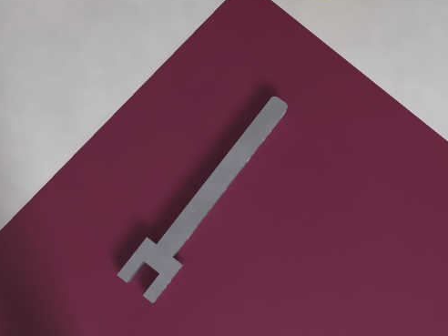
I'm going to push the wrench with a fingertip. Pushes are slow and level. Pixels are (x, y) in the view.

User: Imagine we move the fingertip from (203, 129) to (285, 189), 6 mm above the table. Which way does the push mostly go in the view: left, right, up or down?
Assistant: right

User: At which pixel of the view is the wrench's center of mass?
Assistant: (204, 201)

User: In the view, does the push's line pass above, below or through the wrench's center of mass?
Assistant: Above it

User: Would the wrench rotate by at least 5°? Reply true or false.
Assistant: true
